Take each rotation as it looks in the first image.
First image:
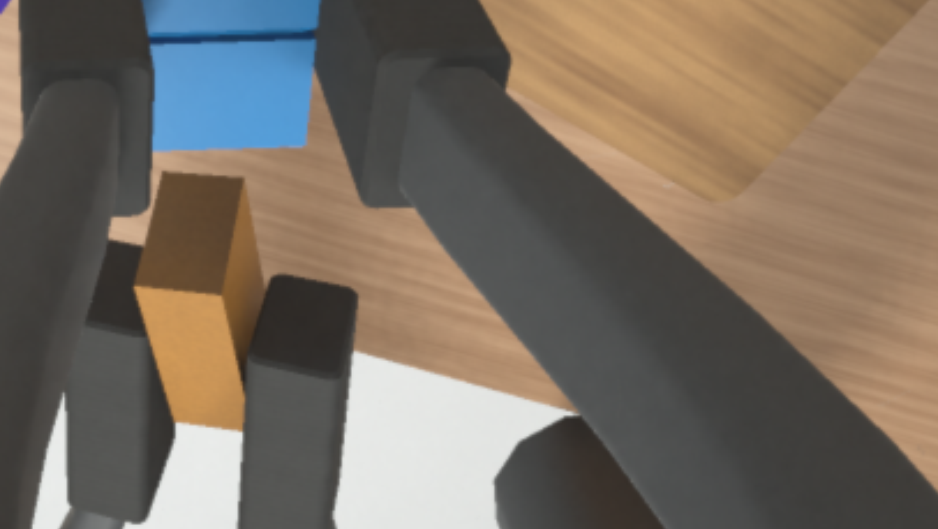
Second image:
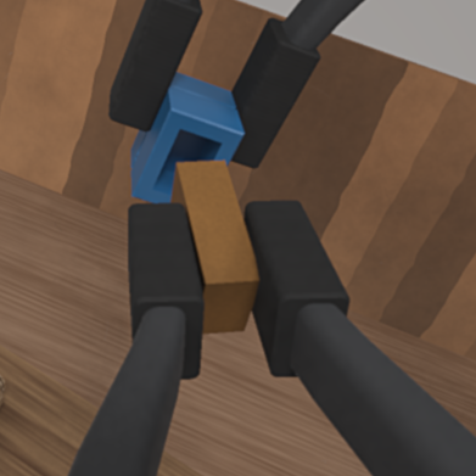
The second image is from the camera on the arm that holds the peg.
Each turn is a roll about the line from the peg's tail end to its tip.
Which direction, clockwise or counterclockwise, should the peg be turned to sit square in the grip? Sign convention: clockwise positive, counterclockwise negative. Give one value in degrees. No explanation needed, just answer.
3
